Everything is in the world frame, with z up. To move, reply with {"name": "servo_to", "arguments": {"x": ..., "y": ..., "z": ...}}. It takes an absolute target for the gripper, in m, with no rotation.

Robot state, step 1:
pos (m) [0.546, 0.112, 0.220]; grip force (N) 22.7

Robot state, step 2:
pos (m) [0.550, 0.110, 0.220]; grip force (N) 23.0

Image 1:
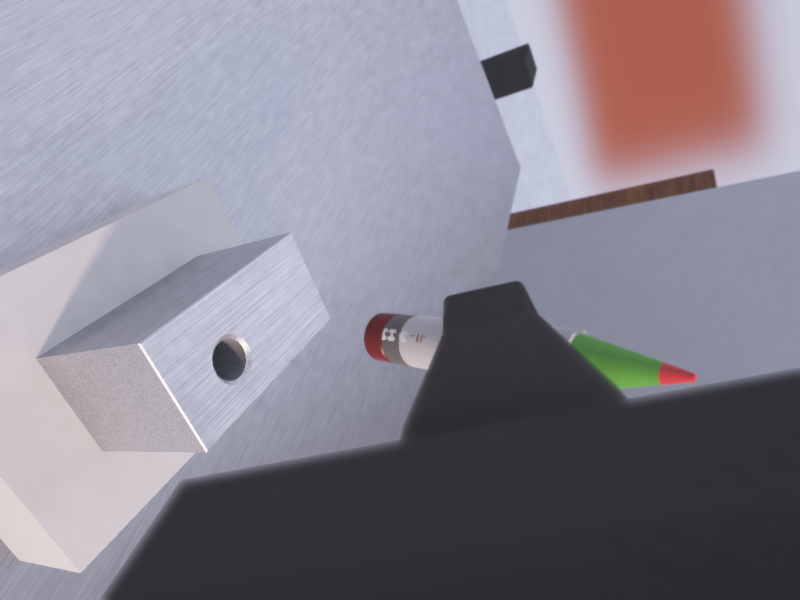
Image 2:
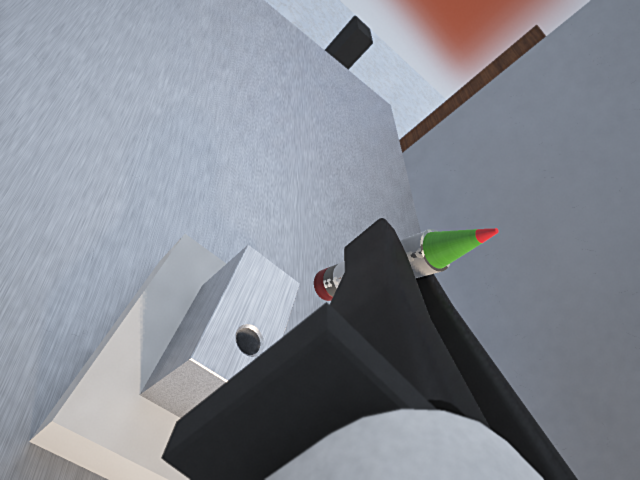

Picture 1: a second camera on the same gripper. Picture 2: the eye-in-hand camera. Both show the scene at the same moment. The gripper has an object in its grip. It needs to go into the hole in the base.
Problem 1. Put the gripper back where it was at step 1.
{"name": "servo_to", "arguments": {"x": 0.546, "y": 0.112, "z": 0.220}}
